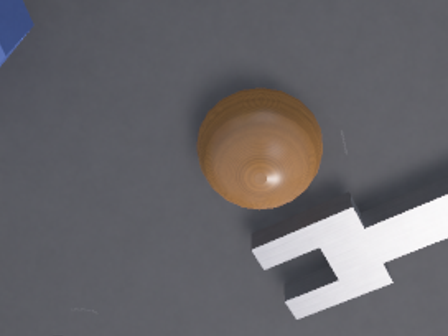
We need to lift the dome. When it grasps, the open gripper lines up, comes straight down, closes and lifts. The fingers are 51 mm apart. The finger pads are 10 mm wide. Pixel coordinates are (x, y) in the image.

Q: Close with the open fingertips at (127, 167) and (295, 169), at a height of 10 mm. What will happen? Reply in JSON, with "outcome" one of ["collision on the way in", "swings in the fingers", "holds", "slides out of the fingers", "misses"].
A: {"outcome": "collision on the way in"}
